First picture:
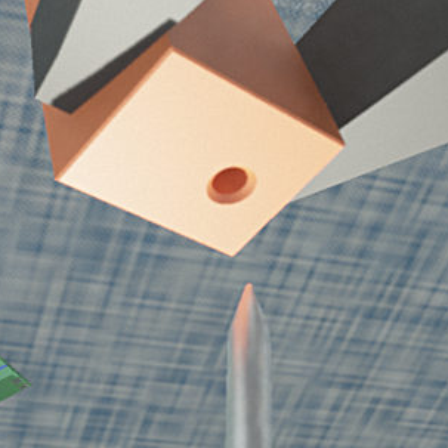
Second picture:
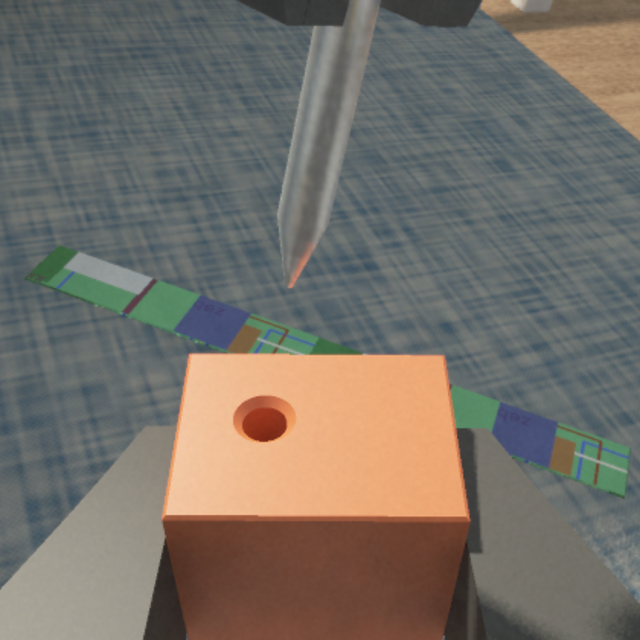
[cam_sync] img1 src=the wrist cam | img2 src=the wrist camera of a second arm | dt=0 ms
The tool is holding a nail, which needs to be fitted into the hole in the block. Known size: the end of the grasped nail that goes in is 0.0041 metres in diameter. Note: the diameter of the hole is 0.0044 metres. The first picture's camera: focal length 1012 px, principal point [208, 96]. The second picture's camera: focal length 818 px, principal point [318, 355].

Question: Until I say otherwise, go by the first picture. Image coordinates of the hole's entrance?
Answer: [231, 185]

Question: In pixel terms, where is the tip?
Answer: [249, 285]

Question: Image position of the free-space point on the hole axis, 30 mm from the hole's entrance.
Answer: [310, 401]

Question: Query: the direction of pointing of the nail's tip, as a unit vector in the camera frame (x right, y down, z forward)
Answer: [0.03, -0.62, 0.78]

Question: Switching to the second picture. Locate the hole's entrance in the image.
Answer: [264, 418]

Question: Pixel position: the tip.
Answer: [288, 286]

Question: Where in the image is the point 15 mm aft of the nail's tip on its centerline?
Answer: [326, 110]

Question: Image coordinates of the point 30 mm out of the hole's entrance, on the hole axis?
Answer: [247, 139]

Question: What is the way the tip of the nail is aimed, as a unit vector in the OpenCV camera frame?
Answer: [-0.20, 0.81, 0.55]

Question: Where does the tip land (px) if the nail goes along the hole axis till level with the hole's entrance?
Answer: [291, 415]

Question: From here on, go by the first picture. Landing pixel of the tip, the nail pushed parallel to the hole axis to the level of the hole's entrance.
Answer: [212, 179]

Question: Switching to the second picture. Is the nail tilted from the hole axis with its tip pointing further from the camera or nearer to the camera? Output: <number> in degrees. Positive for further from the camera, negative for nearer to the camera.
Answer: -9.2

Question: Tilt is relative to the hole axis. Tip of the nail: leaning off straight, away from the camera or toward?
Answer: Toward

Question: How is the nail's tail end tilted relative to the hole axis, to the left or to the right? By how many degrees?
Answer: 12.1° right

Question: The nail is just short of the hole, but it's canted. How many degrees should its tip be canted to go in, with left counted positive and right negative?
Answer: -12.1°

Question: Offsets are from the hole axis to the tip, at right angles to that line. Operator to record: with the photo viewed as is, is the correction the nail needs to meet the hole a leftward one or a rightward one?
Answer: Leftward

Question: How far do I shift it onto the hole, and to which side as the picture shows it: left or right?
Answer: 2.7 mm to the left

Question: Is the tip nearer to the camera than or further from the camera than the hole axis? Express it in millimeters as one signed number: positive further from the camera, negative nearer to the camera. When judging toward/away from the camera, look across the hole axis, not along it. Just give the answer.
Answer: 0.2

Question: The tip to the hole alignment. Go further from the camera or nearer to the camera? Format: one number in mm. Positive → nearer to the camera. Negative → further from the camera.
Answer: 0.2
